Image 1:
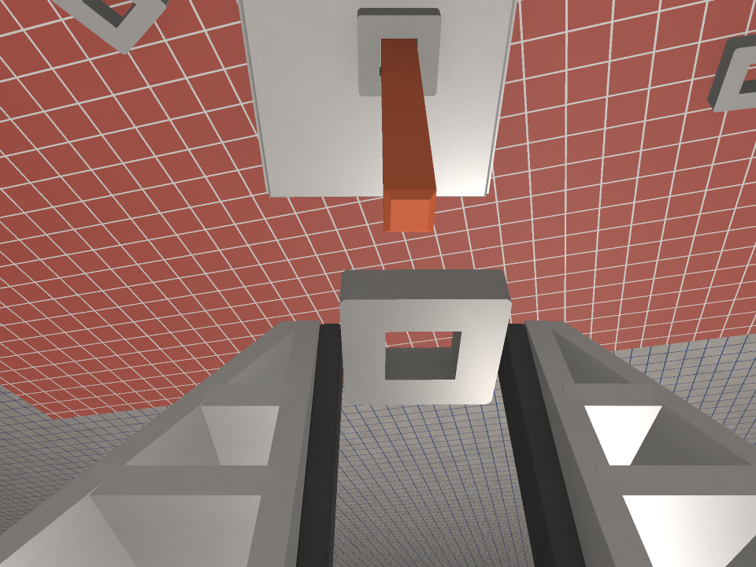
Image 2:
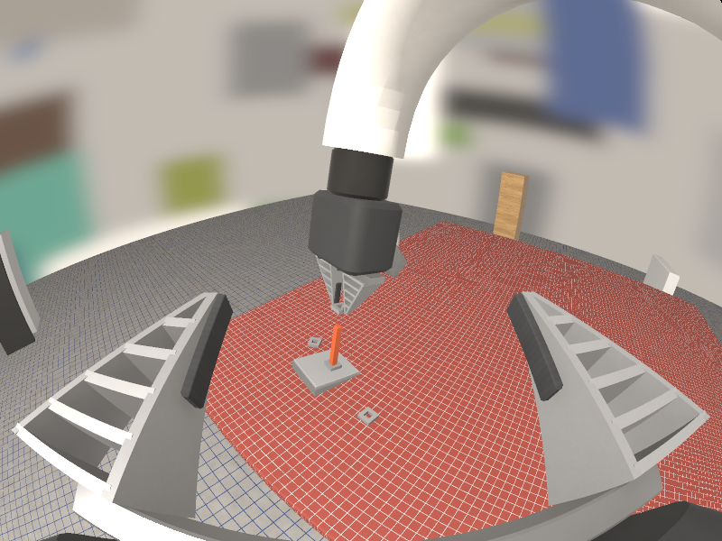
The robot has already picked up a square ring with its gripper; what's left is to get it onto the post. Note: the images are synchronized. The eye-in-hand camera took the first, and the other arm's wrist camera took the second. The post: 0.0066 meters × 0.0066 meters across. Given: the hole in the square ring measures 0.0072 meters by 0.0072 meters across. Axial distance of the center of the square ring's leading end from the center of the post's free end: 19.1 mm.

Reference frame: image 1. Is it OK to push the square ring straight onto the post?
Yes. It's lined up and straight, so slide it straight on.
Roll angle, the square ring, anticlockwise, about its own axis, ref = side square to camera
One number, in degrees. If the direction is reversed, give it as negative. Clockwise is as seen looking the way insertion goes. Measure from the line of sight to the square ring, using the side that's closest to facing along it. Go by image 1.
-6
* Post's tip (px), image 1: (409, 215)
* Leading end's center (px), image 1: (419, 324)
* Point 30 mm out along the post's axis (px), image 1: (423, 412)
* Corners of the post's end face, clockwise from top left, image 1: (391, 199), (429, 199), (427, 230), (390, 230)
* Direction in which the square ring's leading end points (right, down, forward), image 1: [-0.01, -0.67, 0.74]
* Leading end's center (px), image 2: (340, 310)
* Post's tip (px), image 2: (338, 325)
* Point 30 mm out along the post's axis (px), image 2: (341, 300)
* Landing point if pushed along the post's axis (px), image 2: (338, 325)
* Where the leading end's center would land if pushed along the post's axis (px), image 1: (411, 215)
